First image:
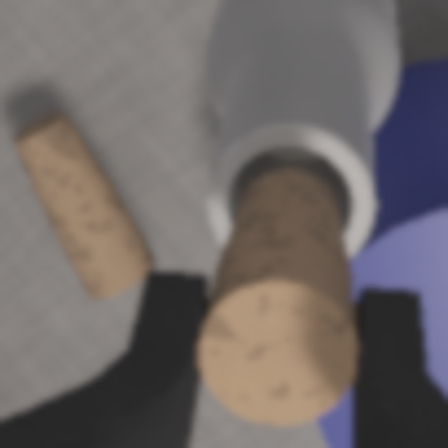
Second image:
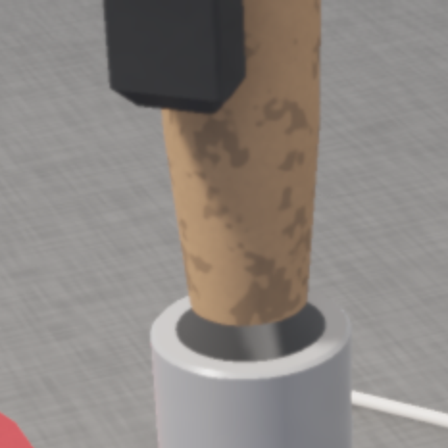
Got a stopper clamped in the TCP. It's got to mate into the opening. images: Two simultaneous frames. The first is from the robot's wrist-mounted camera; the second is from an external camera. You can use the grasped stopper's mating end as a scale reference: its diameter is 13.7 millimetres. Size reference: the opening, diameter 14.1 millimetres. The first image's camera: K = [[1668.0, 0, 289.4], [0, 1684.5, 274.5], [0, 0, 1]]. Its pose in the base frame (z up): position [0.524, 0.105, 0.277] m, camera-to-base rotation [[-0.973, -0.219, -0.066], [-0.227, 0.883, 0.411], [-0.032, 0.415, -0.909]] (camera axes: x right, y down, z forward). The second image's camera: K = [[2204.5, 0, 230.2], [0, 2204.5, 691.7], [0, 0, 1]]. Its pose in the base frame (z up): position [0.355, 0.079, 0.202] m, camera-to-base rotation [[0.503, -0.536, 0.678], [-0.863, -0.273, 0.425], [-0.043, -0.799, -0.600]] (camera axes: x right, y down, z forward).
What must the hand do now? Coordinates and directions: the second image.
It's lined up and straight, so slide it straight in.
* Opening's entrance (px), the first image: [290, 205]
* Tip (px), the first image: [289, 216]
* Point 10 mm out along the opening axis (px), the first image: [287, 242]
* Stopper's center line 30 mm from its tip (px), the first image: [279, 341]
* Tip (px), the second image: [248, 297]
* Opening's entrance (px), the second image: [250, 326]
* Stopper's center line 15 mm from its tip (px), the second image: [242, 143]
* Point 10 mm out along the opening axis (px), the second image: [246, 226]
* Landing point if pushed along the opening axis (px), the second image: [249, 325]
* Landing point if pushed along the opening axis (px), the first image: [290, 206]

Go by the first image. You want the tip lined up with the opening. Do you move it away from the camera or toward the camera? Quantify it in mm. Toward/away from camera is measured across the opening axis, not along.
Toward, 0.1 mm
